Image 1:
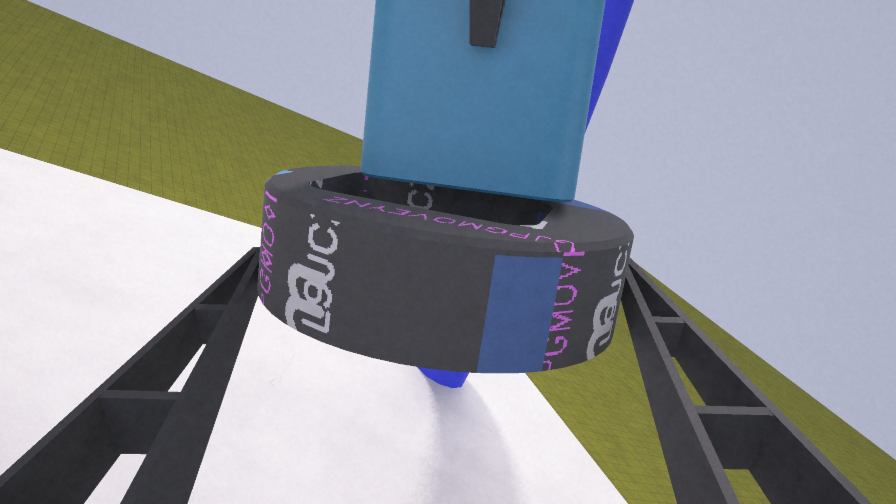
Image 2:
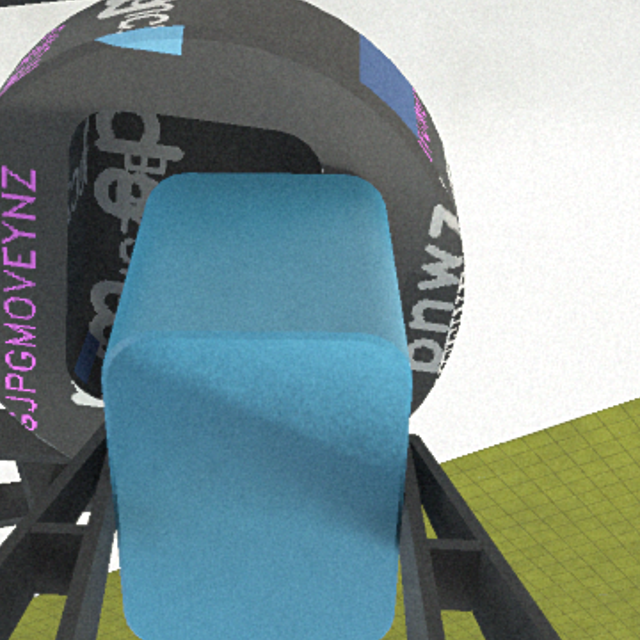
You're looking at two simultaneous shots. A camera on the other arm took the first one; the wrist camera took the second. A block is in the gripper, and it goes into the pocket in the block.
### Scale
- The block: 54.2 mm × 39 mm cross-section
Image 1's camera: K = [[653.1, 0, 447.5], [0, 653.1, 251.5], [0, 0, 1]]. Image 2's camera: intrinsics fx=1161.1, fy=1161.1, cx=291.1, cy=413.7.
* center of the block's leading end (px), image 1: (471, 183)
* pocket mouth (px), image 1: (436, 195)
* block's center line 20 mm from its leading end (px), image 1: (480, 107)
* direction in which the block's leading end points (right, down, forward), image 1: [-0.12, 0.97, 0.20]
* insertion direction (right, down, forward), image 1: [-0.14, 0.96, 0.24]
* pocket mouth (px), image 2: (187, 277)
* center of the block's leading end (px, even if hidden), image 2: (266, 321)
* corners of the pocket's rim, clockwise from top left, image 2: (69, 101), (330, 137), (286, 425), (64, 396)
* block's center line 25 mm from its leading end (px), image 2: (262, 401)
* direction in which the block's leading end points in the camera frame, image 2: [0.00, -0.56, 0.83]
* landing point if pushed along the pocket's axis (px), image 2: (267, 314)
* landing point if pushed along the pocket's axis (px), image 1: (469, 192)
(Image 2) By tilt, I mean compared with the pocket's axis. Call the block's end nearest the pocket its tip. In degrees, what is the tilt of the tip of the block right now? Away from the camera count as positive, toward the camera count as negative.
+2°
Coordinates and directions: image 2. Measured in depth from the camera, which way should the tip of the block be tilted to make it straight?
Toward the camera
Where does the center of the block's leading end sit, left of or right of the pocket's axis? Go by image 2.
right
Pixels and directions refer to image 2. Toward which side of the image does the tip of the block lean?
Left
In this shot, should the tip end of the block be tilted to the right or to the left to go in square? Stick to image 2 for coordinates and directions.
It should be tilted to the right.
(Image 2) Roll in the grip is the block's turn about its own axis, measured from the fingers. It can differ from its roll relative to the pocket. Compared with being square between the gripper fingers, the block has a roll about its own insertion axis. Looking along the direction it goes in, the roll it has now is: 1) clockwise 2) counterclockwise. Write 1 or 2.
2
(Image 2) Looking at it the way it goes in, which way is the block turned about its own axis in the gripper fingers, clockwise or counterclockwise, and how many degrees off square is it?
2° counterclockwise
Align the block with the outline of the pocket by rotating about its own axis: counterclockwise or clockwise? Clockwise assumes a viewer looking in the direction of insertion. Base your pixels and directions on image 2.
clockwise
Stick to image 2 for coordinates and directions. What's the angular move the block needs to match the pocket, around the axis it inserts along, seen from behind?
7 degrees clockwise
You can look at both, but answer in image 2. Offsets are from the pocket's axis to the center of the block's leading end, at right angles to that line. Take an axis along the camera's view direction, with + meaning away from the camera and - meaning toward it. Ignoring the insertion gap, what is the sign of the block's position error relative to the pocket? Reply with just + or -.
+
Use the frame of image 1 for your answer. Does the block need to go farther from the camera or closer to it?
Closer to the camera, by 12.6 mm.
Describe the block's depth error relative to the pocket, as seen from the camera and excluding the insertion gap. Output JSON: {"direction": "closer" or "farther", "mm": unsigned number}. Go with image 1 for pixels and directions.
{"direction": "farther", "mm": 12.6}
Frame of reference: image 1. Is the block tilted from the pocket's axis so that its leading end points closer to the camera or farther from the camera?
closer
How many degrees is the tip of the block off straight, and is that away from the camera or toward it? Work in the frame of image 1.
3°, toward the camera
